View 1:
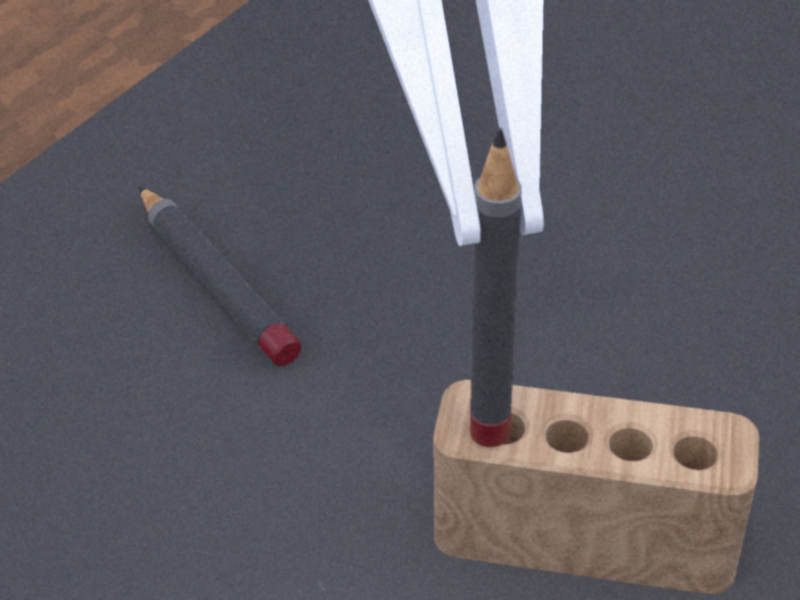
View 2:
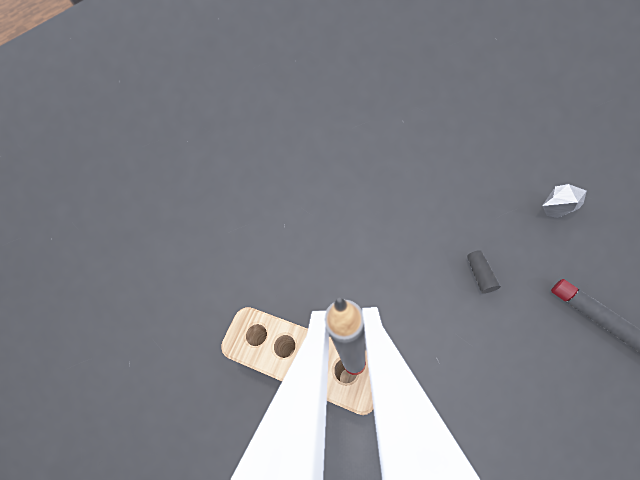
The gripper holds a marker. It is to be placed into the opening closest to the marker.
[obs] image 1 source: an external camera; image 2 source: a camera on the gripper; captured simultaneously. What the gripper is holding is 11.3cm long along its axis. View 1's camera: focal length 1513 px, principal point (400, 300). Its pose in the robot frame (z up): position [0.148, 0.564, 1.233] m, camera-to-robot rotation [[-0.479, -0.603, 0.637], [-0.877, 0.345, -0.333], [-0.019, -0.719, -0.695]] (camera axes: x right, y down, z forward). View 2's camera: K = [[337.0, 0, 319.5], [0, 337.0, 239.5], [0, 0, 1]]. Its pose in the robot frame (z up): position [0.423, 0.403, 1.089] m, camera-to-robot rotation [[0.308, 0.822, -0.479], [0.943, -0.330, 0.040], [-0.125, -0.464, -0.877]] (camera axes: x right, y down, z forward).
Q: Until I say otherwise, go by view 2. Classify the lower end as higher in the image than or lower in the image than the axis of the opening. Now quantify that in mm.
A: 3.3 mm higher
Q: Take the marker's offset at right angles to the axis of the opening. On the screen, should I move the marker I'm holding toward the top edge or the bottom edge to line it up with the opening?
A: bottom
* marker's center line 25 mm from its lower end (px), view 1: (491, 376)
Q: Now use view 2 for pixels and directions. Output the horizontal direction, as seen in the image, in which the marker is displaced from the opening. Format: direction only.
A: right
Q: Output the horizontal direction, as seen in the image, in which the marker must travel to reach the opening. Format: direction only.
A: left
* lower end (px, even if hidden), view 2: (354, 363)
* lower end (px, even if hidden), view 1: (489, 434)
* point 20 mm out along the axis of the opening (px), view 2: (343, 365)
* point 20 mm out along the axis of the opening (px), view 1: (505, 379)
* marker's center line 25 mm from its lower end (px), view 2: (352, 356)
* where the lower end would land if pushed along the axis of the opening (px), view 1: (489, 435)
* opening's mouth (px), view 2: (345, 370)
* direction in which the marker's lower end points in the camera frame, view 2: [0.13, 0.46, 0.88]
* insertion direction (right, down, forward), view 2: [0.13, 0.46, 0.88]
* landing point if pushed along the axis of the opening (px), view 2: (354, 363)
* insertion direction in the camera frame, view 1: [0.02, 0.72, 0.69]
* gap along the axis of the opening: 0.7 mm
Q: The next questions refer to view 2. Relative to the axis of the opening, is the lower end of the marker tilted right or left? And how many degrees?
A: 0 degrees
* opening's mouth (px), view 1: (503, 425)
